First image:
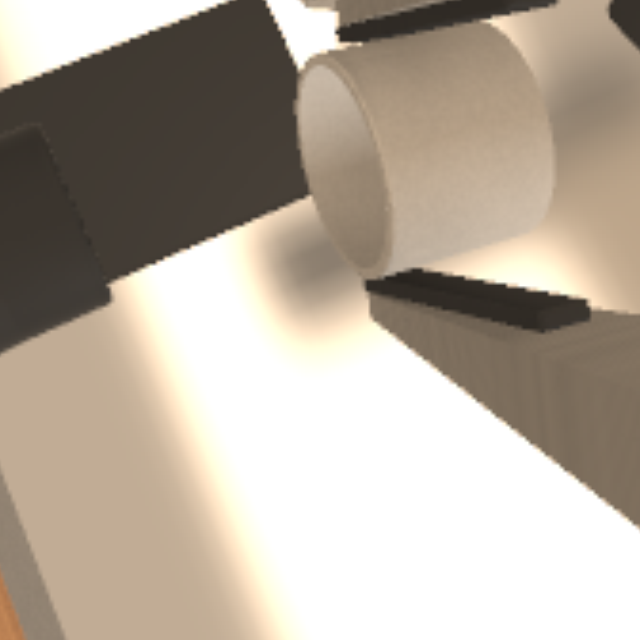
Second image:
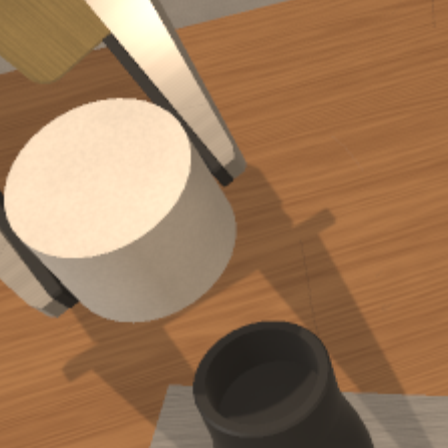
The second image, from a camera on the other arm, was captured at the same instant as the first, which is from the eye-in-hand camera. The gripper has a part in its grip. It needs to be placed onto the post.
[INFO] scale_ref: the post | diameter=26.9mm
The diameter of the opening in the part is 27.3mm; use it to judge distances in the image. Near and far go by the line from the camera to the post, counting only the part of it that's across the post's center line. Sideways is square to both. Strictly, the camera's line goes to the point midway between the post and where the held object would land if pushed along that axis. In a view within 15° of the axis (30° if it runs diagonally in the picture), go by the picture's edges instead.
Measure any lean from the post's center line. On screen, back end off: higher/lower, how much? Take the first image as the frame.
Lower, 8°
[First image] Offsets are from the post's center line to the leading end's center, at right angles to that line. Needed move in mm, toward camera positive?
-11.7 mm
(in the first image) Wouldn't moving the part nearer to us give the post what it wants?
No
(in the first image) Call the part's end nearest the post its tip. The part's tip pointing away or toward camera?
toward
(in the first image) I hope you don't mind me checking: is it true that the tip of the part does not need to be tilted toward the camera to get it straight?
Yes
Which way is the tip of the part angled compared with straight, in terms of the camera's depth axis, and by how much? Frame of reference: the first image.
Toward the camera, 5°
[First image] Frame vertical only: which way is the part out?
Toward the bottom
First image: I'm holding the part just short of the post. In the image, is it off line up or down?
down
